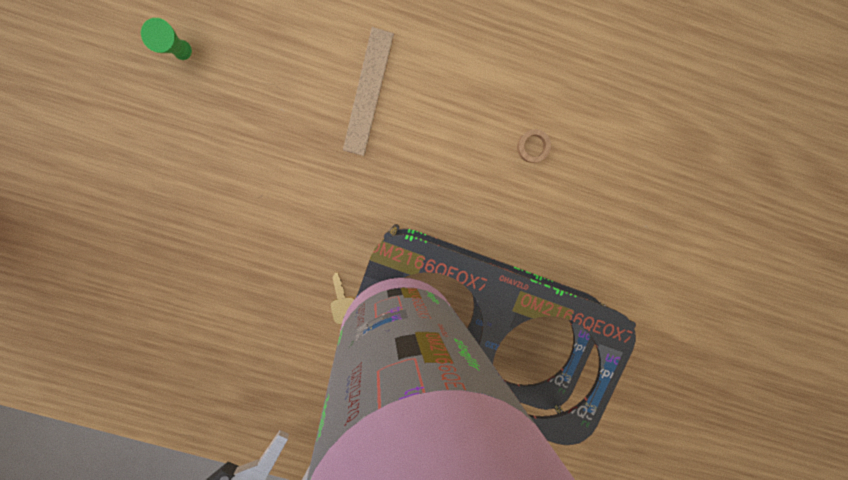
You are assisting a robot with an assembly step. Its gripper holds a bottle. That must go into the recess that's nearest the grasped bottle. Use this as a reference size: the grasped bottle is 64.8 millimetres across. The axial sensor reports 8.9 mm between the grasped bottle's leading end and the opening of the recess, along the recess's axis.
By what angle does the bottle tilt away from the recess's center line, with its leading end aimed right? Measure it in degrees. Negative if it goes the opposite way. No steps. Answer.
-9

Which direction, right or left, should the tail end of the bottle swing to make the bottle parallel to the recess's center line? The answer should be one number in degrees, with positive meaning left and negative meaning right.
+9

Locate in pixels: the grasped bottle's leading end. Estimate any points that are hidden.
[399, 333]

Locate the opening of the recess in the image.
[427, 327]

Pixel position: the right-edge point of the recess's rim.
[482, 330]

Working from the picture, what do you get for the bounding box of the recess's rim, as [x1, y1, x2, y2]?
[371, 272, 483, 379]

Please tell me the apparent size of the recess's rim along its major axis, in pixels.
112 px

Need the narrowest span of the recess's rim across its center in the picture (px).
106 px

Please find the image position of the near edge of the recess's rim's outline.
[431, 272]

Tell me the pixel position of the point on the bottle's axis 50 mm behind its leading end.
[409, 381]

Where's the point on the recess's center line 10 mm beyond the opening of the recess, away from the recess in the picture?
[427, 334]

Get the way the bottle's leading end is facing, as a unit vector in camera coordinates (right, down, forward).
[-0.17, -0.14, 0.98]

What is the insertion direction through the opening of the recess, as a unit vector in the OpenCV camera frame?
[-0.02, -0.13, 0.99]

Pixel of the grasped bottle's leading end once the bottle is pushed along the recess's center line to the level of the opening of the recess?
[400, 327]

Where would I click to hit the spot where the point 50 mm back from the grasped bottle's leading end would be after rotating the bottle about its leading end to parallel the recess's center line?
[391, 382]

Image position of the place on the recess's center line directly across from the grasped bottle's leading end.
[427, 333]
